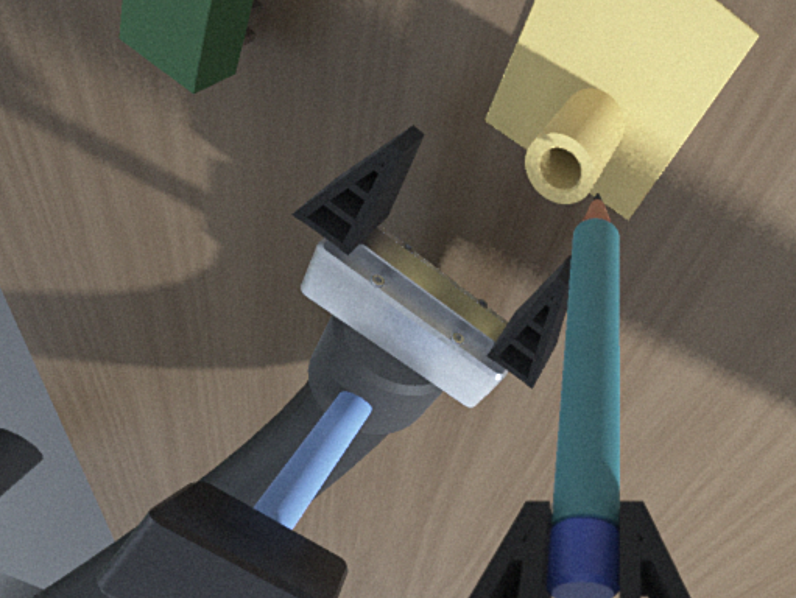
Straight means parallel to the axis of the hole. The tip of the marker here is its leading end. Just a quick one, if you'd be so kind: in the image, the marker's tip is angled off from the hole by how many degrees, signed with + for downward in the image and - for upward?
-6°

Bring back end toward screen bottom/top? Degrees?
Toward screen top, 6°

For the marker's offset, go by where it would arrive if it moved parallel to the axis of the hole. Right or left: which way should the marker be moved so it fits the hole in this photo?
left

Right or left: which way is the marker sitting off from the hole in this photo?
right

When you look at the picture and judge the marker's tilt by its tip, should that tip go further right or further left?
The tip should go further right.

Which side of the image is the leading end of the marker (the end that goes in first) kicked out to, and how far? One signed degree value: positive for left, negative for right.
14°

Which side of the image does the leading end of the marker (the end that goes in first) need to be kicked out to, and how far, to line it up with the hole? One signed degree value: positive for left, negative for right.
-14°
